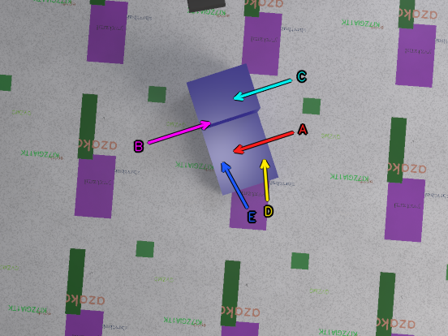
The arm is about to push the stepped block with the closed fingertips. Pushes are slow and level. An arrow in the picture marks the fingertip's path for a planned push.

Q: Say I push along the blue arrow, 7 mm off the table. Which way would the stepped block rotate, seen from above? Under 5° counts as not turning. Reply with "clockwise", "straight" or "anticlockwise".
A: clockwise
